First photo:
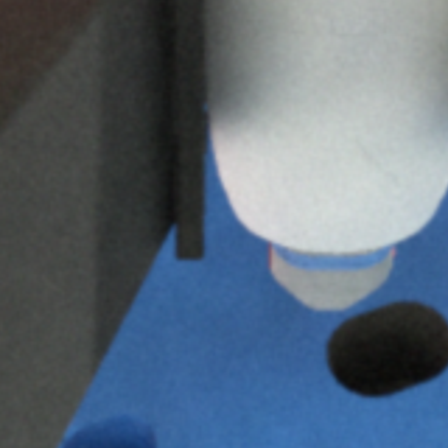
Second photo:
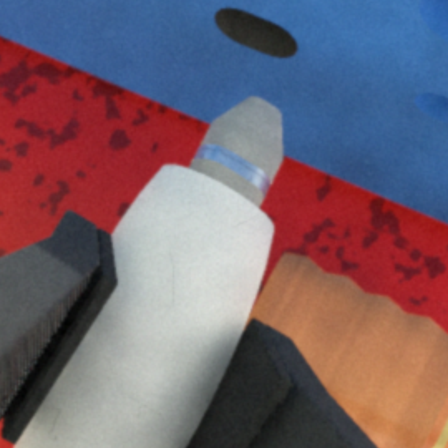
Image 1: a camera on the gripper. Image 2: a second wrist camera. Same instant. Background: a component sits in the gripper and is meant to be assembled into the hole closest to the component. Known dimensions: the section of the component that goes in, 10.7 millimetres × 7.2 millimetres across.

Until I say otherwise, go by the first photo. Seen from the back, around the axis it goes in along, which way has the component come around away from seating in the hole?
Clockwise
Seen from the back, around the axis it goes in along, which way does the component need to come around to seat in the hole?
Counterclockwise
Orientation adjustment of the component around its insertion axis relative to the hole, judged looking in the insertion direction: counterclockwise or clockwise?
counterclockwise
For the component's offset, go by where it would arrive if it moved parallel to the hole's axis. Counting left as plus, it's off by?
5.9 mm
